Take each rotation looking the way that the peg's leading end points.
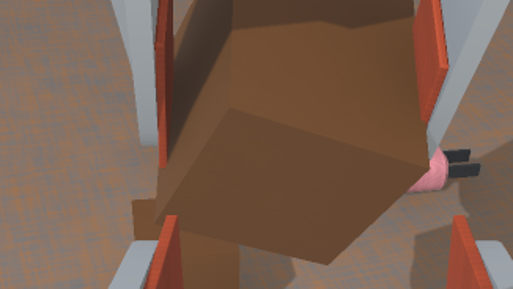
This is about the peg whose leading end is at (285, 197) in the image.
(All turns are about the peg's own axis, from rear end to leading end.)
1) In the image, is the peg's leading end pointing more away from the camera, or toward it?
Toward
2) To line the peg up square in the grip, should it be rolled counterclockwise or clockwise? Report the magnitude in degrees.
20 degrees clockwise
